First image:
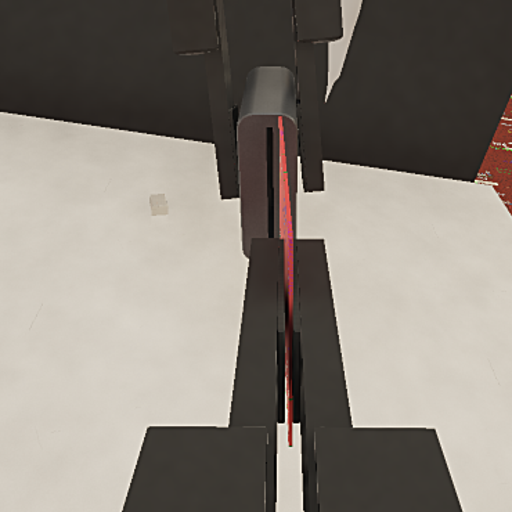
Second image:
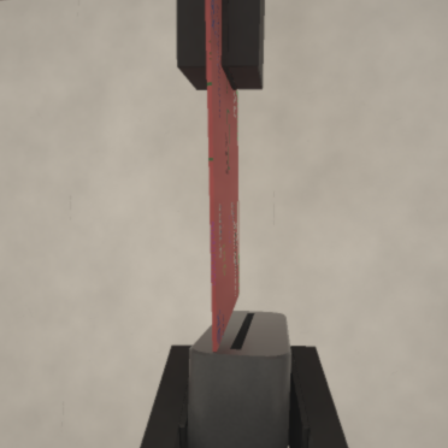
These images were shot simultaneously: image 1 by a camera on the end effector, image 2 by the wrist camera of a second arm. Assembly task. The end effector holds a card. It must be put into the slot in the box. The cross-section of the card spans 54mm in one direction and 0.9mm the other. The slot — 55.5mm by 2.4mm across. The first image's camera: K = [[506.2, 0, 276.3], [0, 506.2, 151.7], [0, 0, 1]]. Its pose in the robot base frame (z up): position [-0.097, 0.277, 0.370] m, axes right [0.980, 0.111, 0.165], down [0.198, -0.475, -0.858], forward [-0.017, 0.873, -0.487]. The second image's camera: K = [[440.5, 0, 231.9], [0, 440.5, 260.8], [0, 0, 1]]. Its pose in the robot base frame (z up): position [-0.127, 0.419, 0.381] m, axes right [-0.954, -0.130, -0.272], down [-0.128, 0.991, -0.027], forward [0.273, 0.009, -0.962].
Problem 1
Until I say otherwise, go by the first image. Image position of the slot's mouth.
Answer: [270, 193]

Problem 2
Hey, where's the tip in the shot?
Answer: [280, 186]

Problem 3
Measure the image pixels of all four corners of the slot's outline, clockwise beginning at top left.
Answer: [266, 127], [272, 127], [274, 252], [268, 252]

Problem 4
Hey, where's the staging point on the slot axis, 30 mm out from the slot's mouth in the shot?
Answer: [268, 241]

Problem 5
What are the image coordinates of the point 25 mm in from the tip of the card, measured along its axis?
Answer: [282, 217]

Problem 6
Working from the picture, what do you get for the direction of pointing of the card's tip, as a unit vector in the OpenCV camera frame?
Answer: [-0.02, -0.34, 0.94]

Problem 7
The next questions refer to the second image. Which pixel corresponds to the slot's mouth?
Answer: [245, 327]

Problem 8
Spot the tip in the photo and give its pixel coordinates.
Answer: [229, 316]

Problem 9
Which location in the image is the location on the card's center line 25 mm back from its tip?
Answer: [227, 222]

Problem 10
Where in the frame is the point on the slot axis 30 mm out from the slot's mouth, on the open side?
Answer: [248, 218]

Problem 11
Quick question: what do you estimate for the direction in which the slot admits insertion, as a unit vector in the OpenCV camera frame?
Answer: [-0.03, 1.00, 0.03]

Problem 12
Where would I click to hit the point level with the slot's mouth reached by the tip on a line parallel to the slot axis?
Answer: [228, 329]

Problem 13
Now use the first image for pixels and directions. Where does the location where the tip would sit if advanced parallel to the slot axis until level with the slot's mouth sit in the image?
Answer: [280, 182]

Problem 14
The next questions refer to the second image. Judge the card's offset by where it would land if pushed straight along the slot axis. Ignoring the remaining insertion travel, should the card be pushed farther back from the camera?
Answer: Yes.

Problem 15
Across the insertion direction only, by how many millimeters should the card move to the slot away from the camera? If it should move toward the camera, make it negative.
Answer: +4.8 mm

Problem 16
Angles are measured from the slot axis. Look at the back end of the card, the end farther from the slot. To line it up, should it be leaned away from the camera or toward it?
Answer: Away

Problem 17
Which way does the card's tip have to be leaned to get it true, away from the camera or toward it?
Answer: Toward

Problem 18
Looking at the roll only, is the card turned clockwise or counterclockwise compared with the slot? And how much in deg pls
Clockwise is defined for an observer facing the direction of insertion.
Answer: 0°

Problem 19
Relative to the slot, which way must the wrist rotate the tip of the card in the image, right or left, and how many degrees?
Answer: Left, 2 degrees

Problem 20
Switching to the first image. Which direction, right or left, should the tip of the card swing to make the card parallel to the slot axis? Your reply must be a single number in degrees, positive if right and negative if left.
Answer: +1
